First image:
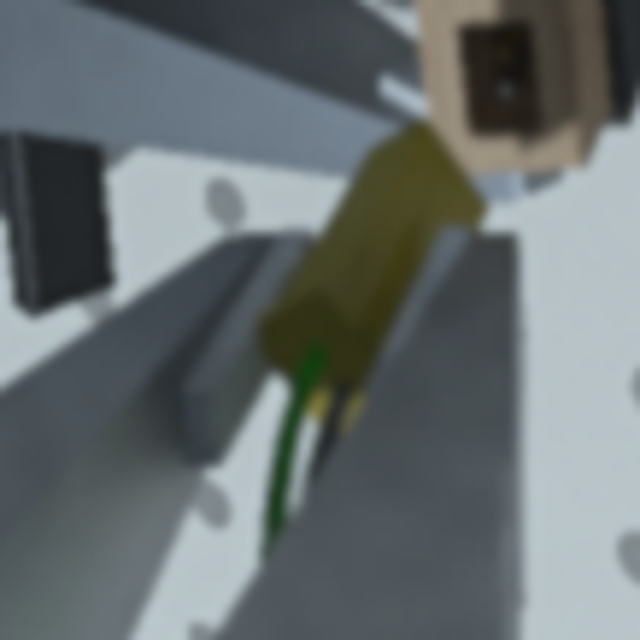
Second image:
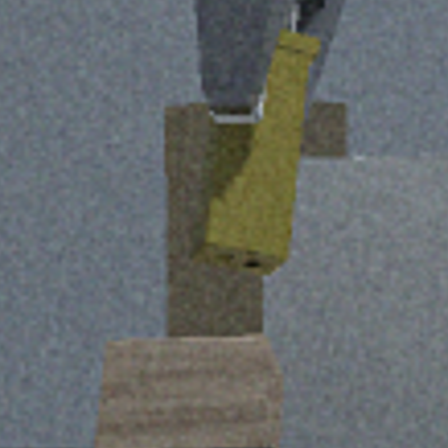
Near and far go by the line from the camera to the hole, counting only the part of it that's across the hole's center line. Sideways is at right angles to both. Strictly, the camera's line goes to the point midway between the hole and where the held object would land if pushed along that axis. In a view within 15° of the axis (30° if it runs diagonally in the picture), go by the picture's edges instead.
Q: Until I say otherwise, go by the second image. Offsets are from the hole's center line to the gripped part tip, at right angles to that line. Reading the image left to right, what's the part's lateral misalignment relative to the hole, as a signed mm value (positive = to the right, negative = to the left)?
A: +3.3 mm
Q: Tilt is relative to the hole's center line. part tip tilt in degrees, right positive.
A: -3
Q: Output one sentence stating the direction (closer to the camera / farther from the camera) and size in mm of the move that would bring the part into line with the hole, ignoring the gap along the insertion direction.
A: Move it 4.5 mm farther from the camera.
